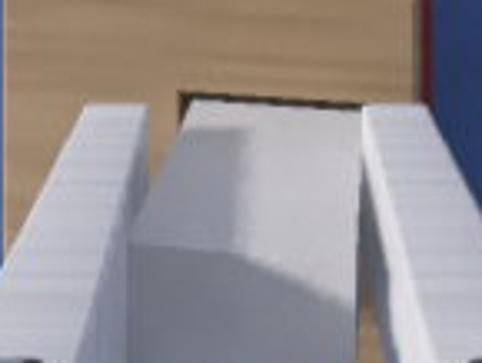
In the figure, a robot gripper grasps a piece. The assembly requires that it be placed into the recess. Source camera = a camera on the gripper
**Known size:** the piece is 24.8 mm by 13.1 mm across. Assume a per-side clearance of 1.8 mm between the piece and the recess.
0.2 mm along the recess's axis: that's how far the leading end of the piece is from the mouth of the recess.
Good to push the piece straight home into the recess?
Yes. It's lined up and straight, so slide it straight in.
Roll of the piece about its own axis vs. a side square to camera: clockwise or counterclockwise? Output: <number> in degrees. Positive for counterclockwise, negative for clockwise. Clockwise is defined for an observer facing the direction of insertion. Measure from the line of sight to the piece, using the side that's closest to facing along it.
13
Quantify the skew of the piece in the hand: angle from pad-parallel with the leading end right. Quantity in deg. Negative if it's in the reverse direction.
9
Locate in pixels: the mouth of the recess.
[272, 154]
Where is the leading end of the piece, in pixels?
[277, 151]
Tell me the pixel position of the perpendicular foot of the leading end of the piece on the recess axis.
[272, 155]
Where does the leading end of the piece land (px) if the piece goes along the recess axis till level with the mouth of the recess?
[277, 150]
